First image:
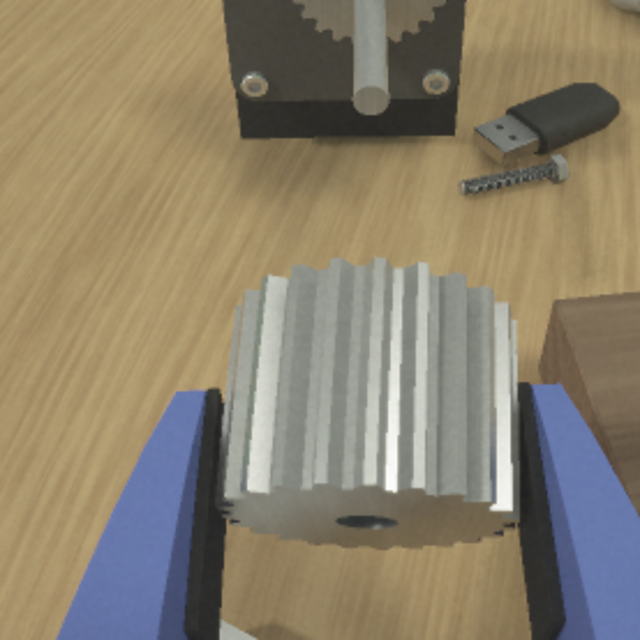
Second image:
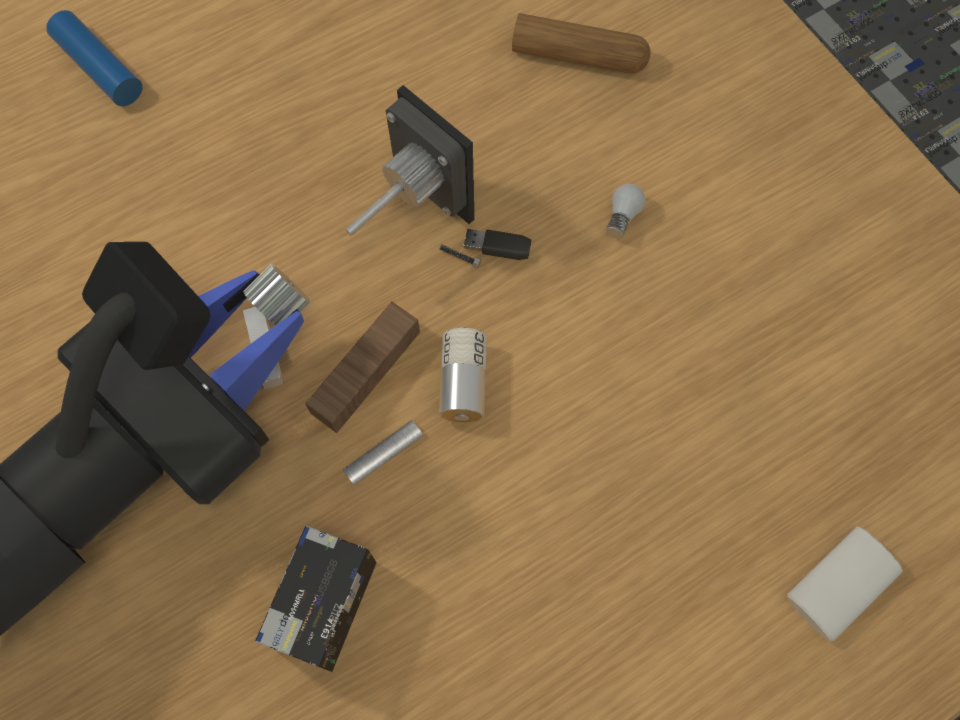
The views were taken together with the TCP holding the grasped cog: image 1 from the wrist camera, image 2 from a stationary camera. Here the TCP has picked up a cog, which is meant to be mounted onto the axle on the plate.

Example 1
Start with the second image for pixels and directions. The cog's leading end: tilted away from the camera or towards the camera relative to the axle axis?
towards
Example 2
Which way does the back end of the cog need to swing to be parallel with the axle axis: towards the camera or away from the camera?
towards
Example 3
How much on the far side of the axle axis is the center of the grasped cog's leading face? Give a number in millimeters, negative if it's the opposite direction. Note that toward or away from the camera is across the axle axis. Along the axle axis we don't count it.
-0.7
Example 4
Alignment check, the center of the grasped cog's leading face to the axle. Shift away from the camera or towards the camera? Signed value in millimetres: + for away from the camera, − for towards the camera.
0.7
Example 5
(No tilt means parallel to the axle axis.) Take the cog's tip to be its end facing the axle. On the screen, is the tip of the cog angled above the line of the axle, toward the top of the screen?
Yes
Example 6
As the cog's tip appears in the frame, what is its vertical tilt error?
Tip tilted up
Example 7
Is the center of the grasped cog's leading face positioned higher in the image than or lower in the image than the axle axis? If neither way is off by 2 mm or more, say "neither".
neither
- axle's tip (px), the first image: [370, 100]
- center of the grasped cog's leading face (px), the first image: [375, 327]
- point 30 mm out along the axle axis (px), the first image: [373, 243]
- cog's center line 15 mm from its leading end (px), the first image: [369, 462]
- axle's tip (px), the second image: [348, 232]
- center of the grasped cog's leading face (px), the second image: [290, 283]
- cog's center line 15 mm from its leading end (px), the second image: [271, 302]
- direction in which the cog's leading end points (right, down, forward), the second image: [0.71, -0.70, -0.02]
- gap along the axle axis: 43.6 mm
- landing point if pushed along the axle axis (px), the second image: [348, 232]
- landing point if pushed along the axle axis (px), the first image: [371, 96]
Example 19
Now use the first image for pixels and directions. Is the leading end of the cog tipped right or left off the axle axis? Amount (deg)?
4° right
